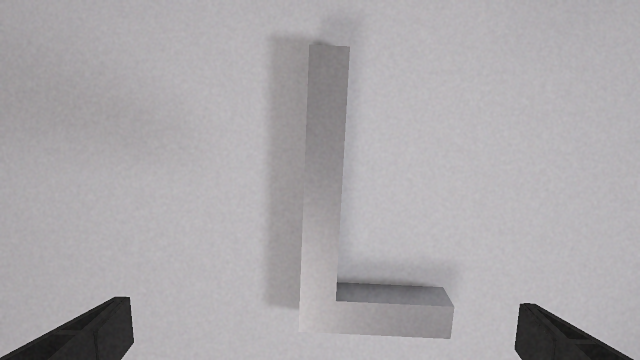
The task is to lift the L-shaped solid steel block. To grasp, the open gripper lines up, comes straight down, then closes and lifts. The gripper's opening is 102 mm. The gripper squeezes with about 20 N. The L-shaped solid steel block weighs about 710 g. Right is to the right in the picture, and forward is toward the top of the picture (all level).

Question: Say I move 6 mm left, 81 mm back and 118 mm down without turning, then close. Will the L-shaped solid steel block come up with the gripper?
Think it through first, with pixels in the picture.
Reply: Open fingertips: (225, 338) and (403, 341)
Their height above the table: 10 mm
Way in: clear.
Between the pads: nothing. They close 4 mm to the side of it.
Answer: No.

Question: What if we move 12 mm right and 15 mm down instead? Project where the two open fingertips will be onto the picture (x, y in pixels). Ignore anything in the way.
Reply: (194, 293) and (535, 299)

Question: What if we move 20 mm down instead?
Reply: (160, 285) and (488, 290)

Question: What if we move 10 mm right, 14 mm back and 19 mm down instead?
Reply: (195, 327) and (519, 333)

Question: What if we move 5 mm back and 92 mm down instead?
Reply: (218, 226) and (432, 229)

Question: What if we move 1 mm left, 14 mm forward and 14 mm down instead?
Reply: (147, 251) and (497, 257)

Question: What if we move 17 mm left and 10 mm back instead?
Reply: (73, 351) and (449, 358)
